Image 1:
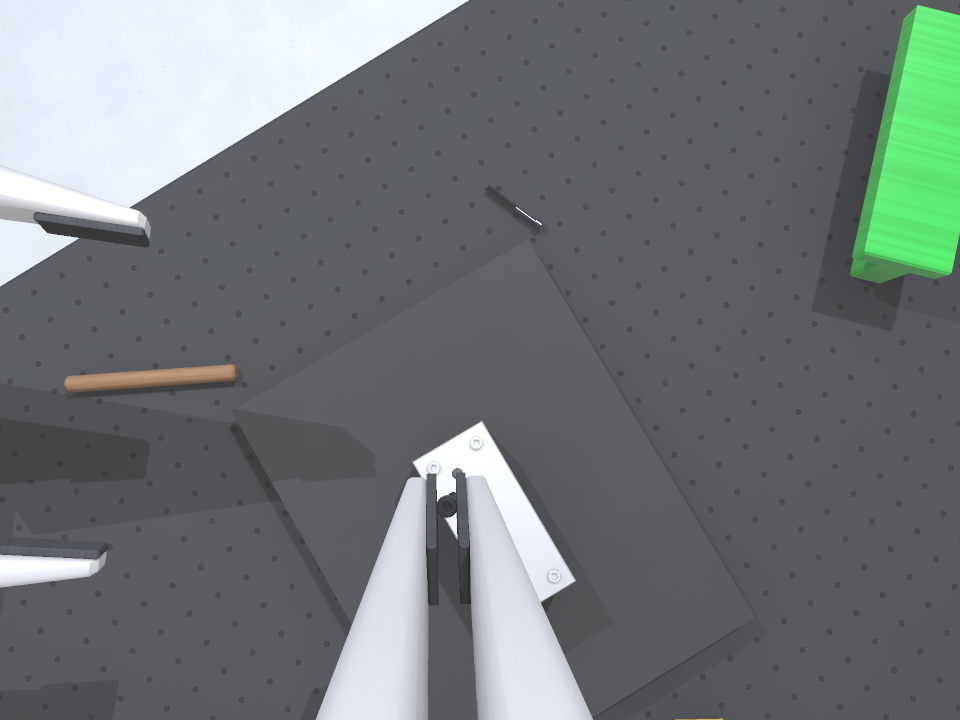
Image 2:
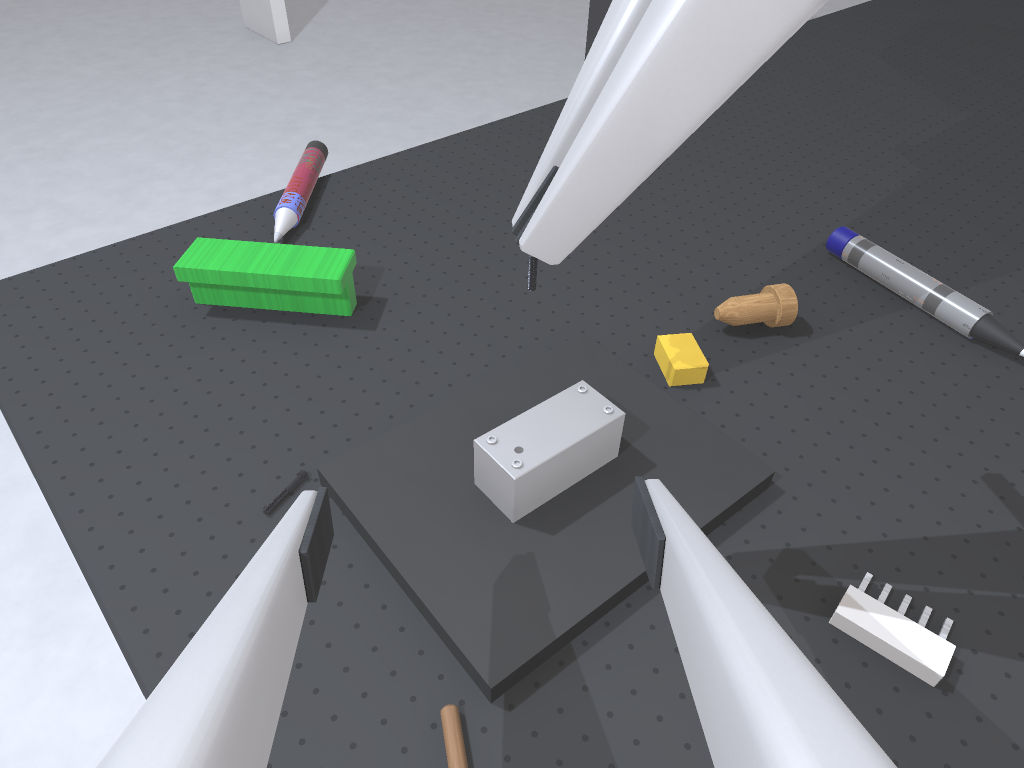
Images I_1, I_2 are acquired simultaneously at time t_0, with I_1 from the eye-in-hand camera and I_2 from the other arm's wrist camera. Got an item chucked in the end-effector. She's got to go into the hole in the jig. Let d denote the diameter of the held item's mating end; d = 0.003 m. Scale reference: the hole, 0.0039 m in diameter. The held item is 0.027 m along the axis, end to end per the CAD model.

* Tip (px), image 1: (453, 497)
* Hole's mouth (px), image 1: (457, 473)
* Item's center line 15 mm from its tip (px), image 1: (449, 502)
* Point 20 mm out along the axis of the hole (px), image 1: (456, 476)
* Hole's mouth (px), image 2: (518, 449)
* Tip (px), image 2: (531, 288)
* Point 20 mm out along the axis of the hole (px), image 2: (520, 415)
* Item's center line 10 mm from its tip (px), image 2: (533, 264)
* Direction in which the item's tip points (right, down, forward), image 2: [-0.02, 0.72, 0.70]
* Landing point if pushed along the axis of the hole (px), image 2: (523, 449)
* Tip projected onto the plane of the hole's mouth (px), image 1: (457, 479)
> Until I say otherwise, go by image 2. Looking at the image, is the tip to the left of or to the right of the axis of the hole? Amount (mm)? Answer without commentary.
2.0 mm right
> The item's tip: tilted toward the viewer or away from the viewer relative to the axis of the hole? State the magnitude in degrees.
2° away
